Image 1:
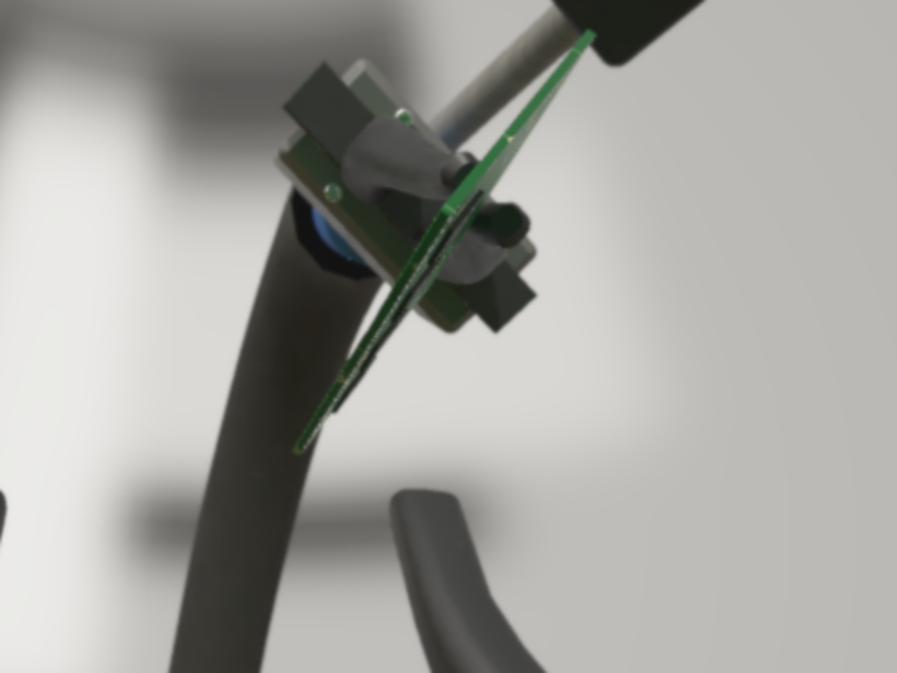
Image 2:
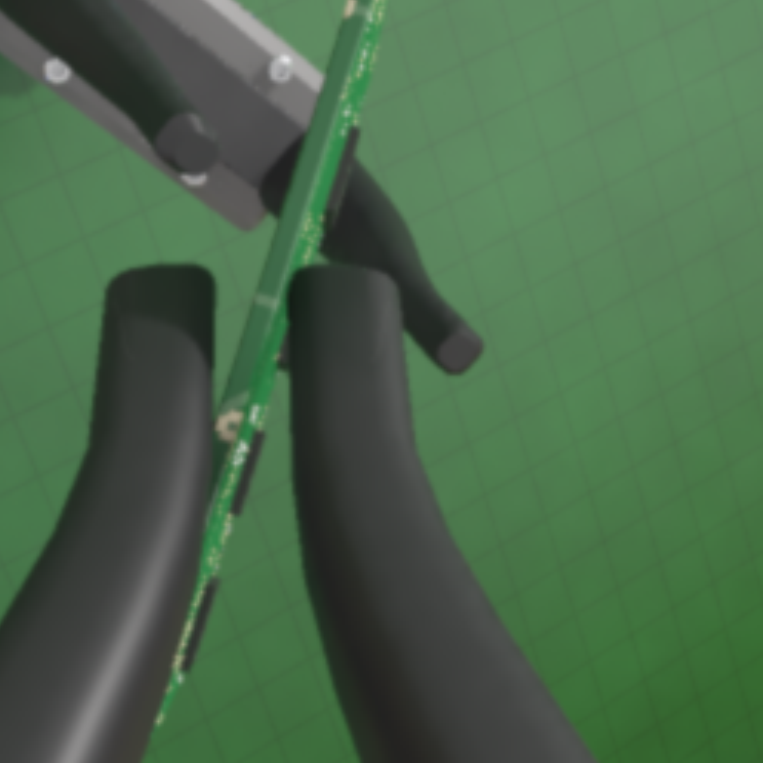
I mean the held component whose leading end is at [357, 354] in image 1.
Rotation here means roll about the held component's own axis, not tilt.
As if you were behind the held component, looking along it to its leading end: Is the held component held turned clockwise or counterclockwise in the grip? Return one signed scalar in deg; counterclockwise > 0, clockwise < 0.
-17

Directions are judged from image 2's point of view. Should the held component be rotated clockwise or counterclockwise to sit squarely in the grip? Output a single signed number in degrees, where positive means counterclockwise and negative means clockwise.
17

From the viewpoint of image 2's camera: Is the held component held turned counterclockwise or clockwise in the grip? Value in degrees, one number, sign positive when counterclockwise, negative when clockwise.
-17

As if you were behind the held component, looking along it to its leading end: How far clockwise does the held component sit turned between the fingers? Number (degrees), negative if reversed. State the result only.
17
